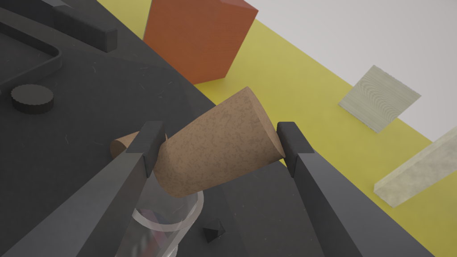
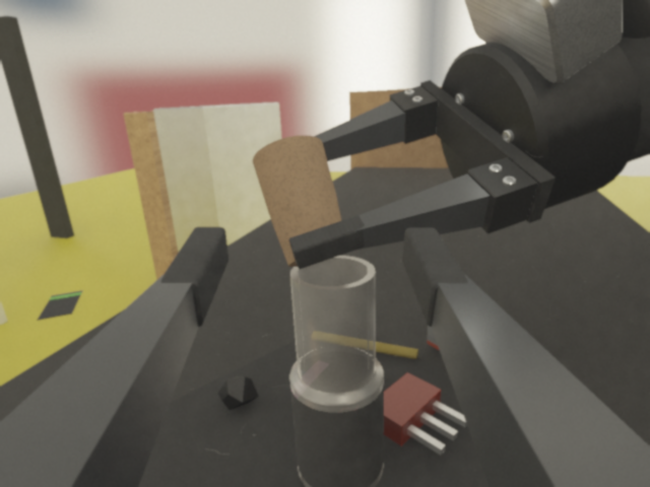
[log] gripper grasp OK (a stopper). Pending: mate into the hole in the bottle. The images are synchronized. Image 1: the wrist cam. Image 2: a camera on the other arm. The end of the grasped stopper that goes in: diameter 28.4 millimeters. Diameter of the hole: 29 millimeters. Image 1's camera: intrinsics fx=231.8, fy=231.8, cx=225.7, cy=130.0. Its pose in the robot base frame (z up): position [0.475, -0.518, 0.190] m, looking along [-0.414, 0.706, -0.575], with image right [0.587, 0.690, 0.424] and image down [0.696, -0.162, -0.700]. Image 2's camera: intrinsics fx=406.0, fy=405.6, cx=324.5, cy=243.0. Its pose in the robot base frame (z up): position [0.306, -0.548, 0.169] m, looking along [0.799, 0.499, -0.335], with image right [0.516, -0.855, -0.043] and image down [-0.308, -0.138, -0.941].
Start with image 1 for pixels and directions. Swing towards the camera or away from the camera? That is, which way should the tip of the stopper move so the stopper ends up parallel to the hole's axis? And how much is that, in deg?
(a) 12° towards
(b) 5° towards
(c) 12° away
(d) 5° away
c

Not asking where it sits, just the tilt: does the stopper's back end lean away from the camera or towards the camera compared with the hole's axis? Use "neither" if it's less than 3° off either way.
Away

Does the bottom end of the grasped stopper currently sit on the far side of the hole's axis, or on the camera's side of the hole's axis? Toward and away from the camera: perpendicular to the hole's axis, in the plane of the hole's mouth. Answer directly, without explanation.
Far side

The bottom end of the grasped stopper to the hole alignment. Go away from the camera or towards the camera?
Towards

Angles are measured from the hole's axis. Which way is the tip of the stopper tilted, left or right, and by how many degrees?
Left, 31 degrees

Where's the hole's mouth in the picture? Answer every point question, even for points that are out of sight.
(166, 191)

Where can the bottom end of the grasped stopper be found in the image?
(172, 170)

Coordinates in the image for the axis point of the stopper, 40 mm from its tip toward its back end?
(253, 128)

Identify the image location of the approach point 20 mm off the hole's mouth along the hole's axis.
(180, 163)

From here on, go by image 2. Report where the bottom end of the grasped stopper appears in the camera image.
(318, 257)

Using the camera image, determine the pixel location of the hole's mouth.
(332, 270)

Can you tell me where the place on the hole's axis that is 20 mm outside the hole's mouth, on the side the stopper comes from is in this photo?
(330, 224)

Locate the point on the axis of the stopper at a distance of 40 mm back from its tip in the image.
(291, 166)

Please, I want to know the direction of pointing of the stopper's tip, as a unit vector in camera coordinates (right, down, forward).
[0.28, 0.94, -0.18]

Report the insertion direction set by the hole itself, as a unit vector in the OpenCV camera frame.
[0.04, 0.94, 0.34]

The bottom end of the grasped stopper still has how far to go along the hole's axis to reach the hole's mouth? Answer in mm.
7.0 mm

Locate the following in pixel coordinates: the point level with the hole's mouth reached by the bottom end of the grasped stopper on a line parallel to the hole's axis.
(319, 273)

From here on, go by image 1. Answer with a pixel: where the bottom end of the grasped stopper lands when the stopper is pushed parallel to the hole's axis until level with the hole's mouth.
(167, 180)
